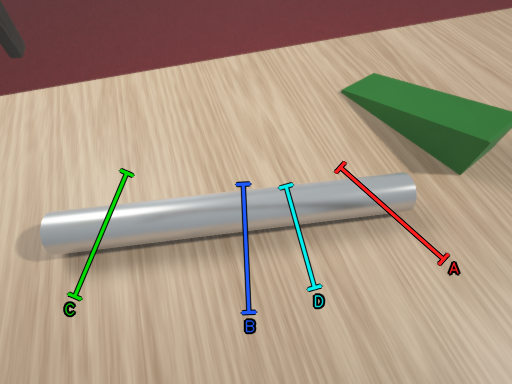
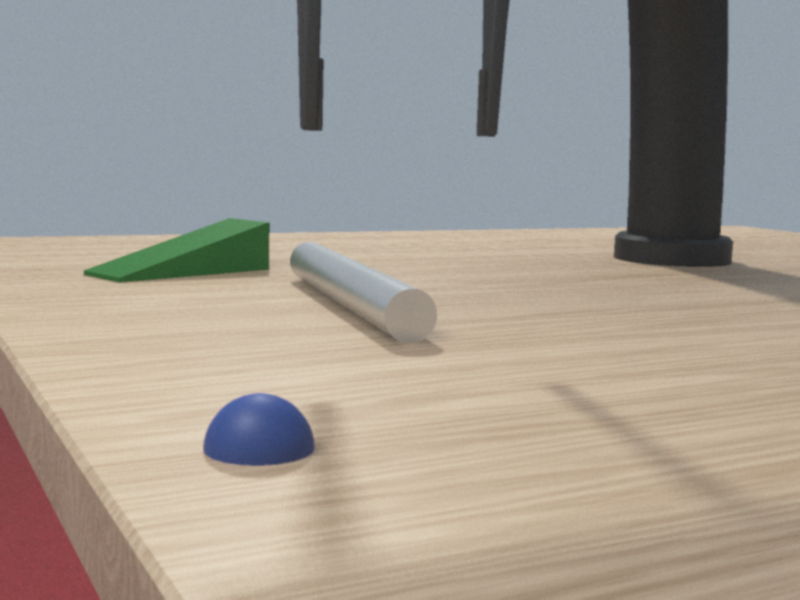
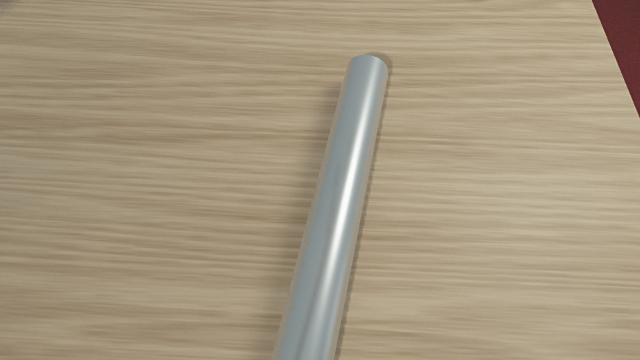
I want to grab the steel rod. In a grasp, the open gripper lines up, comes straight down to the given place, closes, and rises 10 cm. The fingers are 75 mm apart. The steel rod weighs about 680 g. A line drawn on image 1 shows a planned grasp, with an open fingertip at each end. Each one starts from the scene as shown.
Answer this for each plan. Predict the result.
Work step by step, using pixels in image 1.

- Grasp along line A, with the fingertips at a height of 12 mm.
Open fingertips: [340, 167] and [443, 259]
Way in: clear.
The fingers overlap it by 12 mm from their tips.
Width at the pads: 28 mm
Once gripped, the pads press on it about 30° from head-on.
Weight: about 680 g
Center of mass: [238, 211], 80 mm horizontally from the middle of where it's gripped
That's more twist than the pads can resist.
Answer: It swings in the fingers, since they grip too far from its center of mass.

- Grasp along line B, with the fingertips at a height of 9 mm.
Open fingertips: [243, 184] and [248, 312]
Way in: clear.
The fingers overlap it by 14 mm from their tips.
Width at the pads: 23 mm
Once gripped, the pads press on it head-on.
Weight: about 680 g
Center of mass: [238, 211], 3 mm horizontally from the middle of where it's gripped
The pads can hold that.
Answer: It's held firmly, and lifts cleanly.
